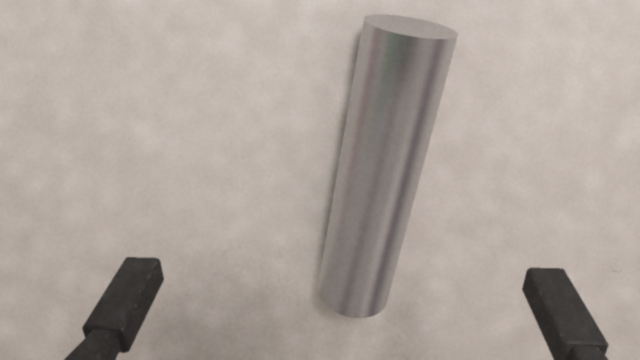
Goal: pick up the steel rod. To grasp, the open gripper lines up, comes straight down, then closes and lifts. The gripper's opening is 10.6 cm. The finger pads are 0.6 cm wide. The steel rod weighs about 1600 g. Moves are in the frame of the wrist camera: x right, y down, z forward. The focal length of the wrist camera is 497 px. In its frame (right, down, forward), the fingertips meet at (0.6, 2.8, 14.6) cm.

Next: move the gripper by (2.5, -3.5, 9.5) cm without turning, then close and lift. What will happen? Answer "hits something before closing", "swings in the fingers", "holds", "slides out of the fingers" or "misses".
slides out of the fingers

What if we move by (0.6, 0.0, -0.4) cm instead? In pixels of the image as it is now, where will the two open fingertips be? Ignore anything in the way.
(179, 271) and (551, 281)

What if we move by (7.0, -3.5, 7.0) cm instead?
(371, 161) and (618, 165)
